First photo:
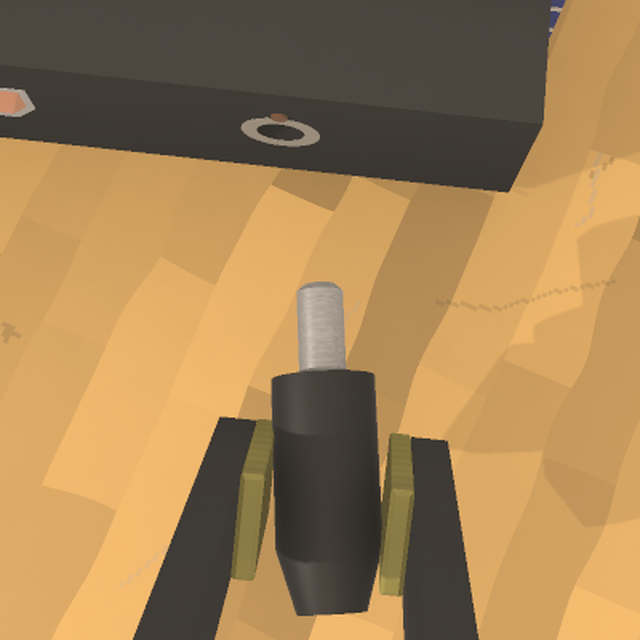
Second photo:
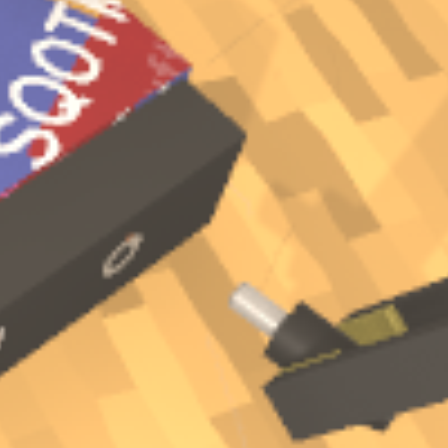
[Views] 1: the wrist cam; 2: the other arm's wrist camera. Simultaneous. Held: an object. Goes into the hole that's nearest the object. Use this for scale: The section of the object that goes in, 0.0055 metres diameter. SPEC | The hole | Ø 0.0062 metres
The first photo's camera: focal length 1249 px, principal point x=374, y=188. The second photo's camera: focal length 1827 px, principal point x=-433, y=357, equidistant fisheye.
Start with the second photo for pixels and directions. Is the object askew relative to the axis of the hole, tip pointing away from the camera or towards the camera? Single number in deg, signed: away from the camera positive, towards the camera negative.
-5

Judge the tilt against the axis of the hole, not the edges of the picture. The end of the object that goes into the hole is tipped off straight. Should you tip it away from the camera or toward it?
away

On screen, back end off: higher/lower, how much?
Higher, 7°

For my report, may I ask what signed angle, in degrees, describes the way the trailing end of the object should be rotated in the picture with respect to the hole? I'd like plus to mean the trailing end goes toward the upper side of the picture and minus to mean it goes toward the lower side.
-7°
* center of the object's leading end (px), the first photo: x=319, y=285
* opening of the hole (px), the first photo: x=280, y=132
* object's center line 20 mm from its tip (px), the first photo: x=326, y=456
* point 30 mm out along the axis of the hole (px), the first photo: x=250, y=363
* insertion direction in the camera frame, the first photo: [0.10, -0.95, 0.29]
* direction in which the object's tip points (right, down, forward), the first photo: [-0.05, -0.96, 0.28]
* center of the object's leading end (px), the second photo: x=234, y=292
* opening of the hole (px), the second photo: x=121, y=255
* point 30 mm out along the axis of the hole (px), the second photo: x=235, y=365
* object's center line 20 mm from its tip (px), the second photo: x=322, y=358
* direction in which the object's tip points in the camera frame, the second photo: [-0.70, -0.60, 0.39]
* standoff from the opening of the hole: 20.7 mm
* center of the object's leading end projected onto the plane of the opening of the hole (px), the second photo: x=155, y=217
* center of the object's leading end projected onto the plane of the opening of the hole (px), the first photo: x=338, y=122

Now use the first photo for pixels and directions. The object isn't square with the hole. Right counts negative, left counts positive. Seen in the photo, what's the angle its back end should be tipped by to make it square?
9°

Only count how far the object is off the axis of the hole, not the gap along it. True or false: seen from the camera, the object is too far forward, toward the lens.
True
